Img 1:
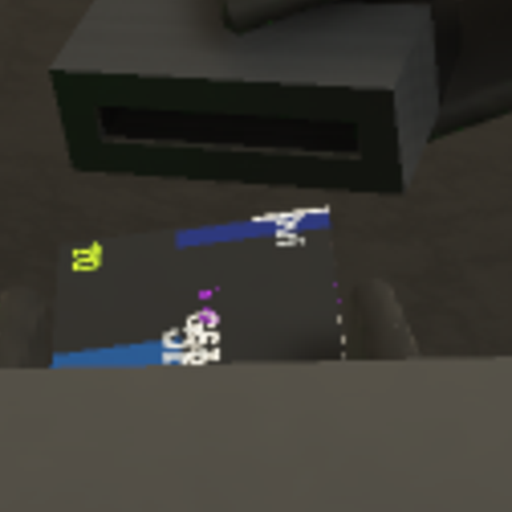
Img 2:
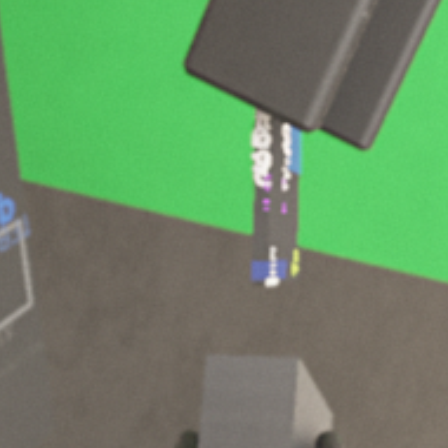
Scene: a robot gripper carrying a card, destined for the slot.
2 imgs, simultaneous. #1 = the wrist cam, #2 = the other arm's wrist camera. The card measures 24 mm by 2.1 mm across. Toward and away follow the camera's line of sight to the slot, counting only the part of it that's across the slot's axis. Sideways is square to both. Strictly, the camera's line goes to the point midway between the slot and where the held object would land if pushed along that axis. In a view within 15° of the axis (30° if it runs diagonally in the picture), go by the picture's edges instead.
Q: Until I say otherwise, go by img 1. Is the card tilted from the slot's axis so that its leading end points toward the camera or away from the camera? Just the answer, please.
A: away
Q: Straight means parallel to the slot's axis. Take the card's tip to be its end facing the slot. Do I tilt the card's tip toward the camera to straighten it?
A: Yes.
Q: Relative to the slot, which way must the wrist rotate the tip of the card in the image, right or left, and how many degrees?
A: Right, 17 degrees
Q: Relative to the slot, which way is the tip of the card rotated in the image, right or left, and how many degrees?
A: Left, 17 degrees
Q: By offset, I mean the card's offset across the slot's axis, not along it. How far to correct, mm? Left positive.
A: 2 mm
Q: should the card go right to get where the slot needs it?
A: no
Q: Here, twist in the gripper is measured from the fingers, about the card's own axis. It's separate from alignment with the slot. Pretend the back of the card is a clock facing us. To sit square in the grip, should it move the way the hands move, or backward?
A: It should move the way the hands move, 8°.
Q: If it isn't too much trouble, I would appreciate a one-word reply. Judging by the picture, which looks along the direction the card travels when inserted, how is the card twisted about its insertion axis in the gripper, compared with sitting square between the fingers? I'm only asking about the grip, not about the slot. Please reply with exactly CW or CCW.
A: CCW
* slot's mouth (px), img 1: (224, 131)
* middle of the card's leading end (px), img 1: (194, 234)
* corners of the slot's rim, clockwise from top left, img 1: (96, 108), (353, 124), (357, 156), (103, 138)
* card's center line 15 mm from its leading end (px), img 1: (197, 343)
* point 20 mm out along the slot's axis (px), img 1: (153, 265)
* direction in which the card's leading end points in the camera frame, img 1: [-0.01, -0.64, 0.77]
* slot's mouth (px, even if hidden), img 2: (275, 387)
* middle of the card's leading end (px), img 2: (276, 282)
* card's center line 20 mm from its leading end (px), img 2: (279, 132)
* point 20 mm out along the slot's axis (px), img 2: (286, 248)
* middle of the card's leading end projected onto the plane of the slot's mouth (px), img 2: (267, 384)
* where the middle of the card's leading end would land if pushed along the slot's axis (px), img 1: (243, 139)
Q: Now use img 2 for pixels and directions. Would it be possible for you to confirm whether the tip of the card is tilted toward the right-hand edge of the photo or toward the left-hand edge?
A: It is tilted toward the right-hand edge.
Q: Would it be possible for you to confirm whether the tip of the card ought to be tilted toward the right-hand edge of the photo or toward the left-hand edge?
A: It ought to be tilted toward the left-hand edge.
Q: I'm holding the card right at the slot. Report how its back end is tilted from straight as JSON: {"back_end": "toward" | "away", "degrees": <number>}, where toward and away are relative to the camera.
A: {"back_end": "toward", "degrees": 19}
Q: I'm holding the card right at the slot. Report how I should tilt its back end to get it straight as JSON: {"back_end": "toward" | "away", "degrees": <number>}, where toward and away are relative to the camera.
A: {"back_end": "away", "degrees": 19}
